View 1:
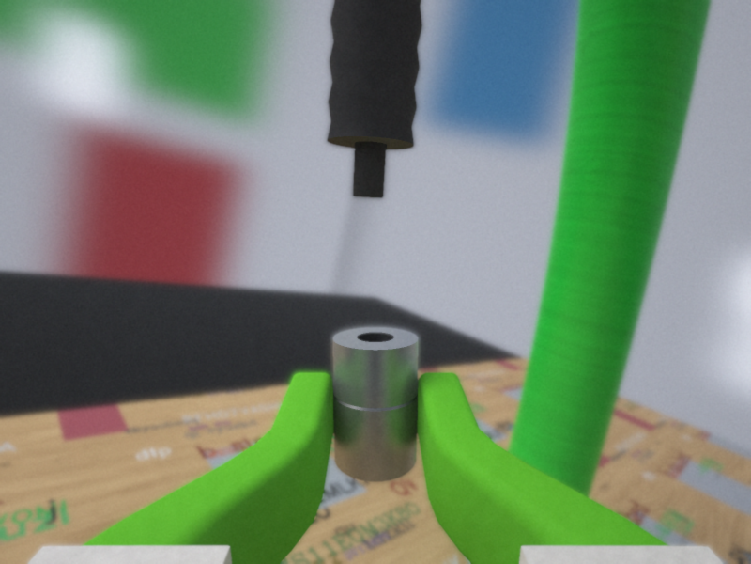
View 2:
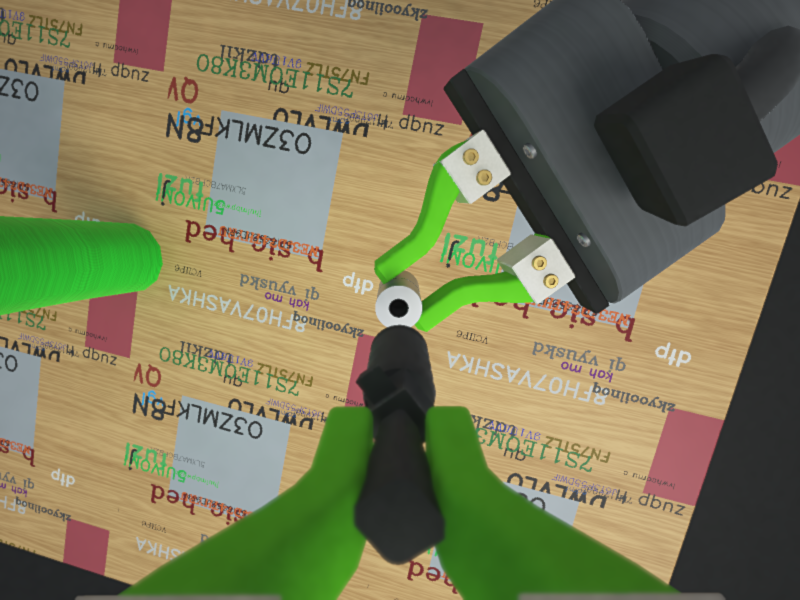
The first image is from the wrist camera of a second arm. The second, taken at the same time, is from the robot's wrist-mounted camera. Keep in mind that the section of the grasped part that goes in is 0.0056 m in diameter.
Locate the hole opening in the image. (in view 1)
(375, 337)

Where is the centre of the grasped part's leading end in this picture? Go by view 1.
(367, 197)

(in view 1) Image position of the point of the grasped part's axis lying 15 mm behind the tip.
(372, 107)

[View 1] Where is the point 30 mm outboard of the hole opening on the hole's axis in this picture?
(375, 168)

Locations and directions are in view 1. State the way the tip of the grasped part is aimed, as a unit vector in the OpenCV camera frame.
[-0.05, 0.98, 0.18]

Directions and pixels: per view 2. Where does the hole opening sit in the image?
(398, 308)

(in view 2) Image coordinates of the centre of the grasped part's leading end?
(399, 341)

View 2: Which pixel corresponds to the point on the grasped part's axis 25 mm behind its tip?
(399, 376)

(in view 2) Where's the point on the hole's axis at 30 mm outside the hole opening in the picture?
(398, 343)

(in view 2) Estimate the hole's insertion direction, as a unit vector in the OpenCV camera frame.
[0.00, -0.30, 0.95]

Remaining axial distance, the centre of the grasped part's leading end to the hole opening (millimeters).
25.1 mm

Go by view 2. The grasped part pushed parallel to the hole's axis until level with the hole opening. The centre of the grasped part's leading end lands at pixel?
(399, 312)

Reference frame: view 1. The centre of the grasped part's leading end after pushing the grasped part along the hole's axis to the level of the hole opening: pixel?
(368, 336)

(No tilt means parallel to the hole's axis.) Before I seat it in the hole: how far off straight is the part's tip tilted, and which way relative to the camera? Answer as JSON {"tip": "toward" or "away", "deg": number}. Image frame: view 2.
{"tip": "away", "deg": 4}

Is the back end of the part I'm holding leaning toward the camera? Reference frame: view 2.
Yes.

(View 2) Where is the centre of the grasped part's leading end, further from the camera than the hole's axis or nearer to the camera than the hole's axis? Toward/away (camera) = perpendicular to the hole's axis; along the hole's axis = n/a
further

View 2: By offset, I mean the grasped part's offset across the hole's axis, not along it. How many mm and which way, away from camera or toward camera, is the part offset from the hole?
1.5 mm away from the camera.

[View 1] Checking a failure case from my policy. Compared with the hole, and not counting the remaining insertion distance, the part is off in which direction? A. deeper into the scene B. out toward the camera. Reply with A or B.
A

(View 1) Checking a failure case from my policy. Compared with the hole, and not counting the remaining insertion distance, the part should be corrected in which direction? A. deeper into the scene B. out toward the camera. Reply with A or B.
B
